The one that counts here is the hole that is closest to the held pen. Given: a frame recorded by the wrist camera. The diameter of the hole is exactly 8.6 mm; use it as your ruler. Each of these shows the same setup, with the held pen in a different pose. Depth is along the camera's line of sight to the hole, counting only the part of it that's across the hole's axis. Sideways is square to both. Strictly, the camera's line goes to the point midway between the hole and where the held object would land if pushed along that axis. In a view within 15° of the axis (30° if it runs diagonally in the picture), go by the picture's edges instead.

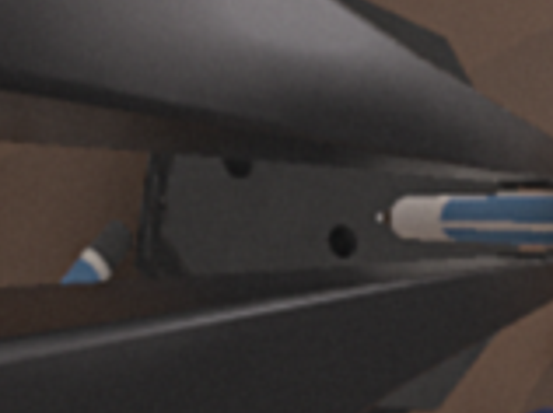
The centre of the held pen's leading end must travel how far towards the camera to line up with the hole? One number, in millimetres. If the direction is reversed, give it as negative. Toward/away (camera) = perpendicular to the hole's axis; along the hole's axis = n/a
-2

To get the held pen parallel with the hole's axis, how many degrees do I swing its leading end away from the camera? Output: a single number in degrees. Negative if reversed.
-14

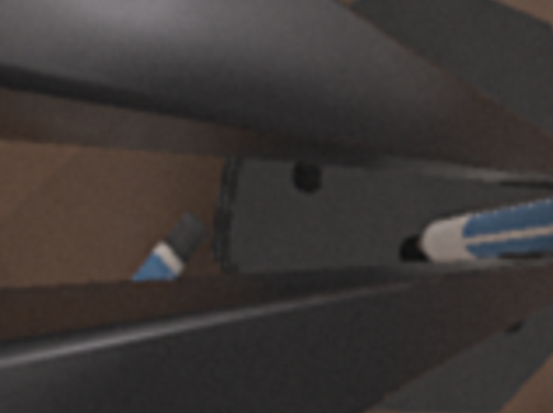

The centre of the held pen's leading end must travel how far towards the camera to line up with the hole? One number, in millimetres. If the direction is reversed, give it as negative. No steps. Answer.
-4

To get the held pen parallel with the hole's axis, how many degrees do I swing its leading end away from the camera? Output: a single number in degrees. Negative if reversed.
-5

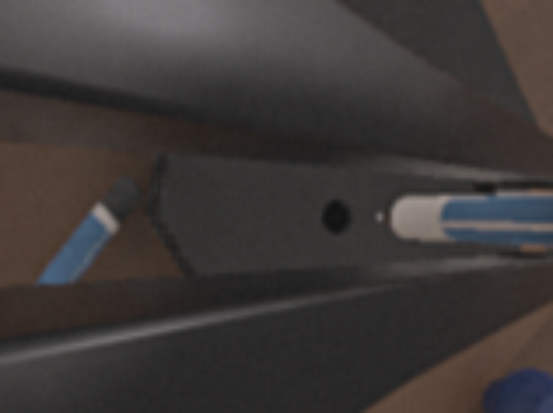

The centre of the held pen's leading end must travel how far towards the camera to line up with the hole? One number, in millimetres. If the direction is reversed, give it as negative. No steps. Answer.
0

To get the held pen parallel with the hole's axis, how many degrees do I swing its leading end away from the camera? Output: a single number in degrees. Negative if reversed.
0

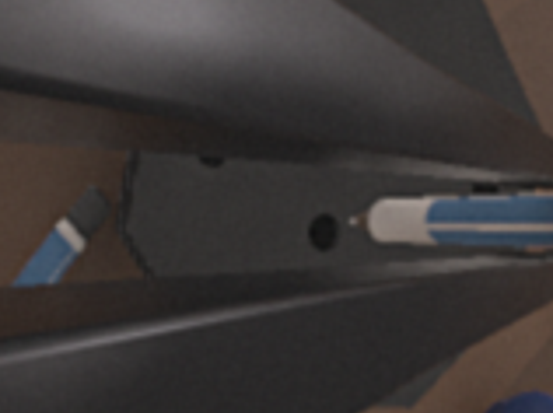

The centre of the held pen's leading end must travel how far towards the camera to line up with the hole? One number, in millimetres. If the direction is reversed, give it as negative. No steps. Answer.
2

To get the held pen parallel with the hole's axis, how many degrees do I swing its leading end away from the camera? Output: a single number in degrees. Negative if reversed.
4

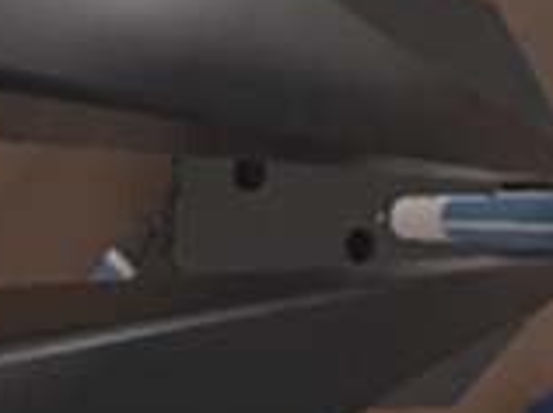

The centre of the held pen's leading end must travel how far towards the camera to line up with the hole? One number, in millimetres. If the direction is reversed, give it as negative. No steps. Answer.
-1

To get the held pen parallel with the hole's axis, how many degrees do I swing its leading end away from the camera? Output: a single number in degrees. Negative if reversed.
3

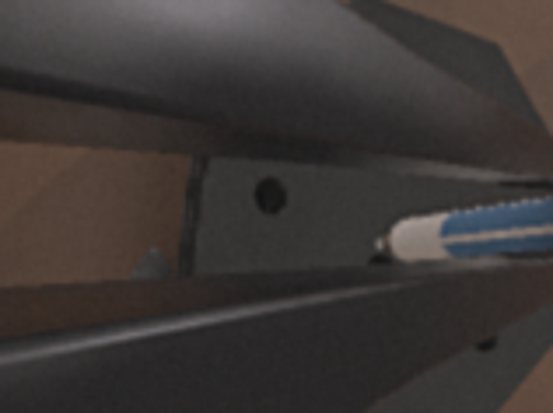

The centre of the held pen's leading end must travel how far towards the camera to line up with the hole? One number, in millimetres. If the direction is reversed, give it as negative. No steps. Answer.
-5

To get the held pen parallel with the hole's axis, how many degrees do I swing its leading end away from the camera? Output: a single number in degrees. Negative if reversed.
-2

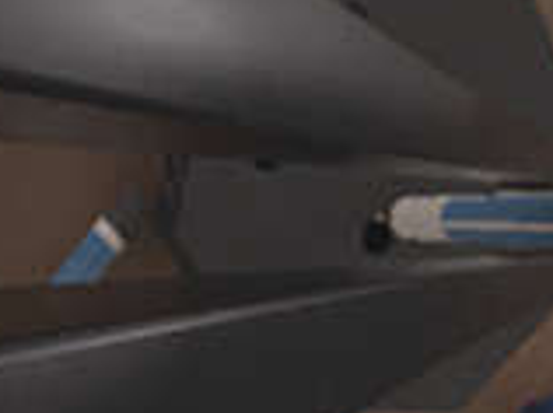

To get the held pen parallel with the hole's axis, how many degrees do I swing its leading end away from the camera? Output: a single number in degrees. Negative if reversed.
-3

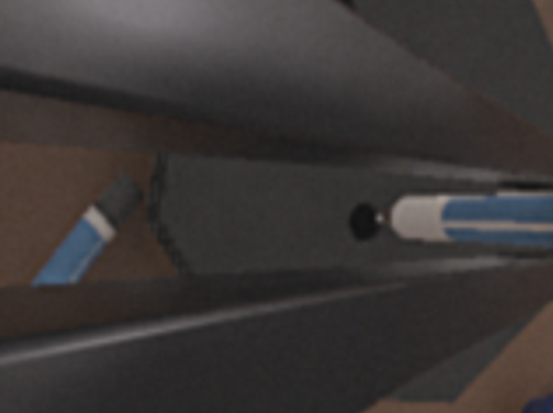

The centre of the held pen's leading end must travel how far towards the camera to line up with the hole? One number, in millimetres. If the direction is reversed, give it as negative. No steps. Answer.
4

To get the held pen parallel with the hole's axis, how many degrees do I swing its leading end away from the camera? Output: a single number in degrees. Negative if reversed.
0
